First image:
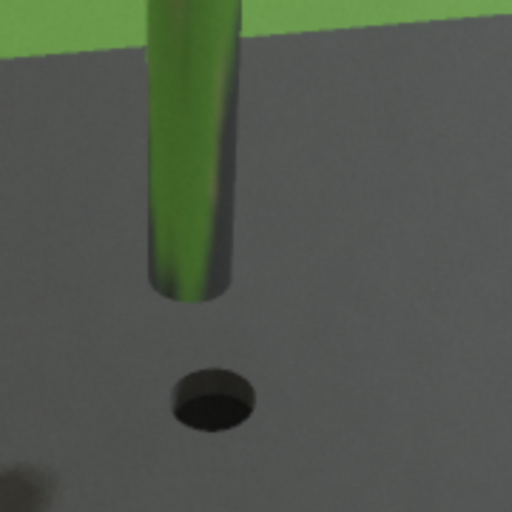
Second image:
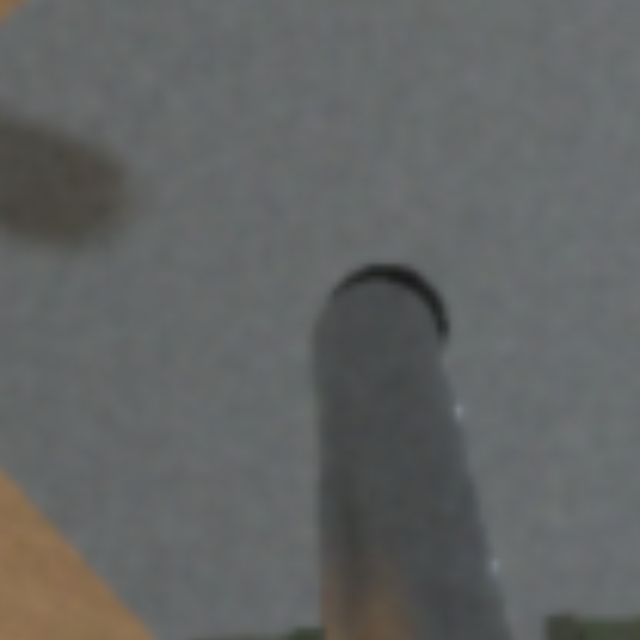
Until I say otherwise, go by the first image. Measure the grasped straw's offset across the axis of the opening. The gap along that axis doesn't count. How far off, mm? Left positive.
1.5 mm
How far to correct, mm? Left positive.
-1.5 mm
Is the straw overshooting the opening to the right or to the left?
left
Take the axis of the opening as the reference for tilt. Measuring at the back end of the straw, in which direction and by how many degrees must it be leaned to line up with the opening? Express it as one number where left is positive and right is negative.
+4°
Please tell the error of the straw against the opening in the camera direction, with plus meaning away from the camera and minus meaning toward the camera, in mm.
+2.4 mm
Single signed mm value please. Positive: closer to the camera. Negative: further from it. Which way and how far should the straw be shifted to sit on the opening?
2.4
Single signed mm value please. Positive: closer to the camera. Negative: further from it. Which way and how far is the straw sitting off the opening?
-2.4
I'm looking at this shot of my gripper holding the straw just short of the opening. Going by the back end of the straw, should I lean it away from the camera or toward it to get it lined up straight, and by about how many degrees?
Toward the camera, 6°
